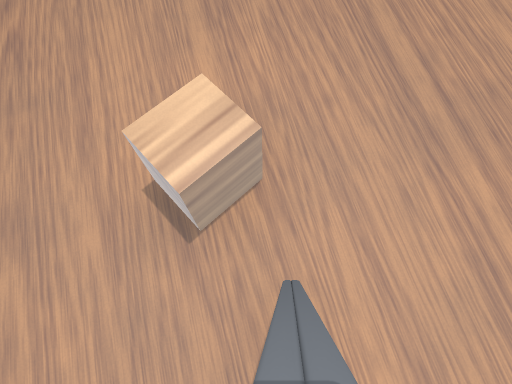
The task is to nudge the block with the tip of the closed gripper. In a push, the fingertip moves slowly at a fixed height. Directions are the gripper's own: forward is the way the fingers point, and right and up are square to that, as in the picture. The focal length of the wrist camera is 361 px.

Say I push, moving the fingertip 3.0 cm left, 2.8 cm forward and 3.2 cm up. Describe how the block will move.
It slides along with almost no turn.
